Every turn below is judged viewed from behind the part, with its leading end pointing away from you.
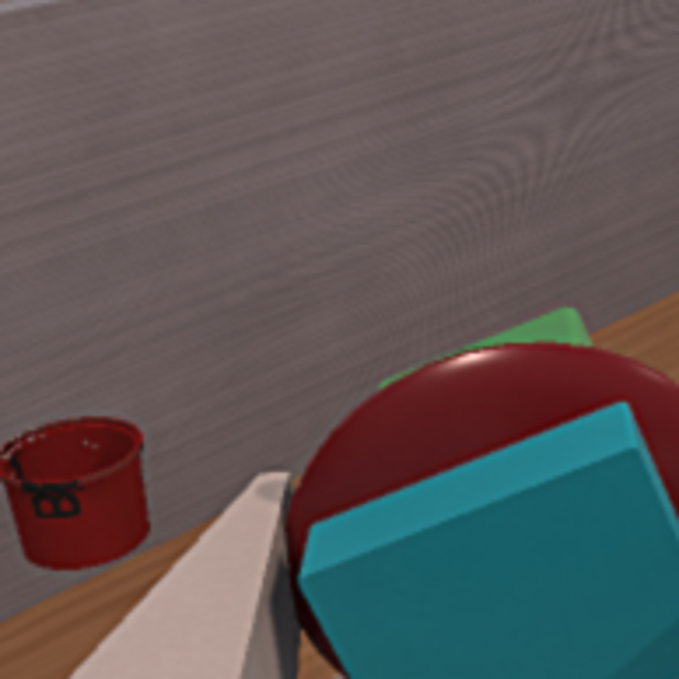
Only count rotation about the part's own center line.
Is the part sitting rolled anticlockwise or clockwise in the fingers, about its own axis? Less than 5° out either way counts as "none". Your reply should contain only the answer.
Anticlockwise
